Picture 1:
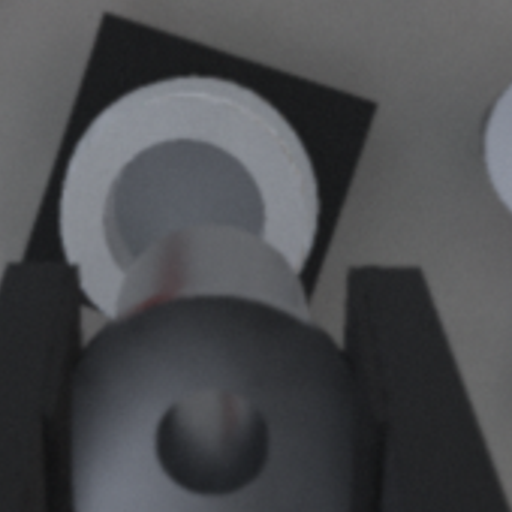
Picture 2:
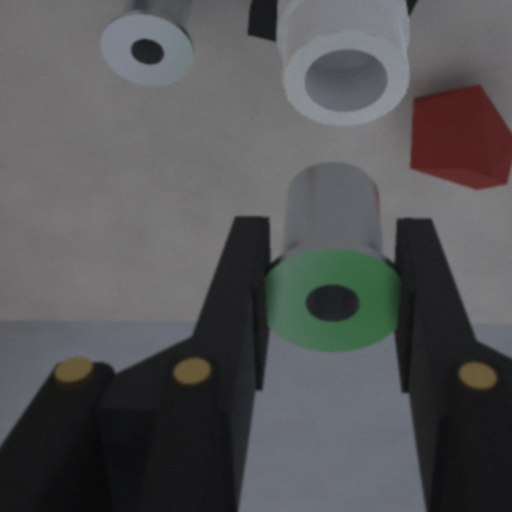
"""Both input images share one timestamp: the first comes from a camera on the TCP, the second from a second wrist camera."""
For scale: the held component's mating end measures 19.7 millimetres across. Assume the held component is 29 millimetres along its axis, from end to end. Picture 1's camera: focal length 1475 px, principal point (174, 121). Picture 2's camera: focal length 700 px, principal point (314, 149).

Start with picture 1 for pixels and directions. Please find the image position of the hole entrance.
(184, 220)

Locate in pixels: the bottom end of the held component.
(211, 315)

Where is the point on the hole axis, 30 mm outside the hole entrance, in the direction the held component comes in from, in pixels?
(172, 249)

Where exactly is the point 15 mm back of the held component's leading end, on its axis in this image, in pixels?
(211, 375)

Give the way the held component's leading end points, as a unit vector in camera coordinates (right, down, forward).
[0.02, -0.24, 0.97]

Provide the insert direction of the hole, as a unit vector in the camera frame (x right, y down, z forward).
[0.05, -0.04, 1.00]

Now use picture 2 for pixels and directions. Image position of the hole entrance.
(345, 82)

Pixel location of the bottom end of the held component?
(332, 199)

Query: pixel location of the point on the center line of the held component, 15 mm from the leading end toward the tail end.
(332, 248)

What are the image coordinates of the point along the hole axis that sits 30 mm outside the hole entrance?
(351, 169)

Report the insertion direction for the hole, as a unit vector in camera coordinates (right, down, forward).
[-0.01, -0.73, 0.68]

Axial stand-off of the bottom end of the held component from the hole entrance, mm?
42.9 mm

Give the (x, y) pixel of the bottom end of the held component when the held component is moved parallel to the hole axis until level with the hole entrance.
(327, 66)

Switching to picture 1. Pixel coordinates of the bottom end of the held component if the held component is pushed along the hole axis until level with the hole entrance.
(219, 259)

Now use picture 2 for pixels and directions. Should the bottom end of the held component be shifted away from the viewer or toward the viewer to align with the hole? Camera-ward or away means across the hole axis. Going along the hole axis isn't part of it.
away

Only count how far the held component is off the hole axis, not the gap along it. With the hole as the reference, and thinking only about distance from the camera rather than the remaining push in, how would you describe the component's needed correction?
Further from the camera

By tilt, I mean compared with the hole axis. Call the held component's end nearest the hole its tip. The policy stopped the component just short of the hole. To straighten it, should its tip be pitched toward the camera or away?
Its tip should be pitched toward the camera.
